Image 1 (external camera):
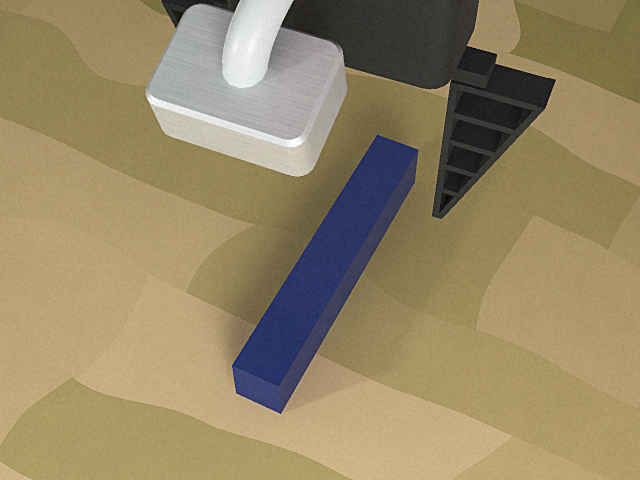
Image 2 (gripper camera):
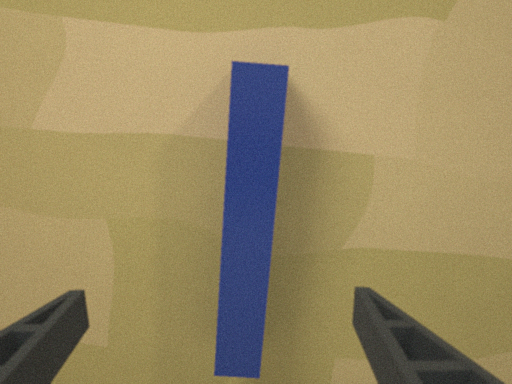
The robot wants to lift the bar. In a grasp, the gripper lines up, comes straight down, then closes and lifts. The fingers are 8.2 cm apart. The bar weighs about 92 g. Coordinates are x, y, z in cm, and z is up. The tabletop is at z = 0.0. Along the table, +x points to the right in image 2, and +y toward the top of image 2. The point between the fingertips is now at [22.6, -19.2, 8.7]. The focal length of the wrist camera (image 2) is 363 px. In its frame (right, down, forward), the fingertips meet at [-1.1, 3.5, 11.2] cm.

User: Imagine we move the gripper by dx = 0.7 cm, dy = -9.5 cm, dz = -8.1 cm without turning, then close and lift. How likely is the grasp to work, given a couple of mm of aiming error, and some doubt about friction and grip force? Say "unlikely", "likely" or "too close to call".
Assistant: unlikely
